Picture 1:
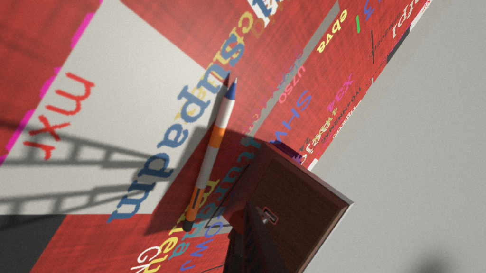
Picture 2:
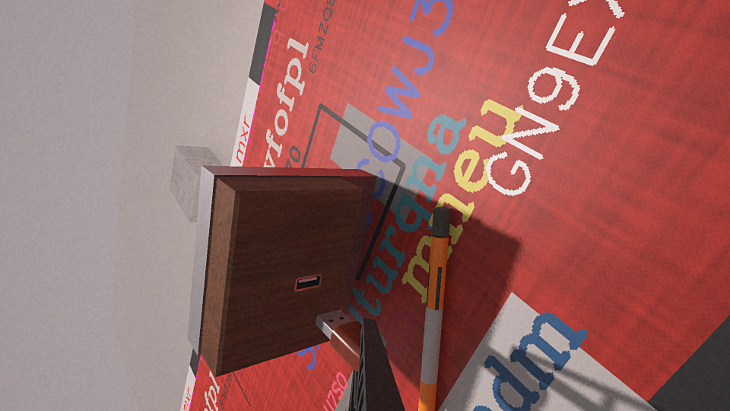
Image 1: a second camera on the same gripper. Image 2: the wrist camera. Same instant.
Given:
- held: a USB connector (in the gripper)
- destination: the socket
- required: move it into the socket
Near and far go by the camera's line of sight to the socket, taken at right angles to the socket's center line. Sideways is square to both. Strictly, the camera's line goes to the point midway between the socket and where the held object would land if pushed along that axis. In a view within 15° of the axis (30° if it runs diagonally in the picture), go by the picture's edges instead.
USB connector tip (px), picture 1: x=262, y=214
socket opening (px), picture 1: x=269, y=215
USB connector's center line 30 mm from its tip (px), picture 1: x=238, y=223
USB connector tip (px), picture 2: x=327, y=316
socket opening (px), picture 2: x=308, y=282
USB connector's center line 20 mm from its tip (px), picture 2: x=356, y=344
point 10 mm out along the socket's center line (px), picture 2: x=321, y=293
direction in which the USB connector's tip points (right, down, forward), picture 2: [-0.61, -0.37, 0.70]
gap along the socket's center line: 18.6 mm
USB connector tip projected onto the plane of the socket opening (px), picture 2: x=304, y=295
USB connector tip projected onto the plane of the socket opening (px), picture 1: x=274, y=210
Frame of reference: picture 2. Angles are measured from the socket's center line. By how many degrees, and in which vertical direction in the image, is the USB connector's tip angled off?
2° up
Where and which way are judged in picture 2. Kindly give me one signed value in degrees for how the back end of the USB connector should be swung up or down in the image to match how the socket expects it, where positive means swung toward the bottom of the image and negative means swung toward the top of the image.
-2°
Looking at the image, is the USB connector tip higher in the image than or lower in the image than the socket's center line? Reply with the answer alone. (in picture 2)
lower
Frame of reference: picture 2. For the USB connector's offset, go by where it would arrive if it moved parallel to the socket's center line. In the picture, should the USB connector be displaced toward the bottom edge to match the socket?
No
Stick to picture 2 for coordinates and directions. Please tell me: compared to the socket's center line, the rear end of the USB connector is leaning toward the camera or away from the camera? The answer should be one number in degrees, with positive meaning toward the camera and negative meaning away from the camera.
0
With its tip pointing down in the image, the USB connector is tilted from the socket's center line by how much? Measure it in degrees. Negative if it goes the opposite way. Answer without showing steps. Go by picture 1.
-1
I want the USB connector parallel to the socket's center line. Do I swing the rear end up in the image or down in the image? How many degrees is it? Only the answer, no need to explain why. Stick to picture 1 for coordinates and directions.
up, 1°
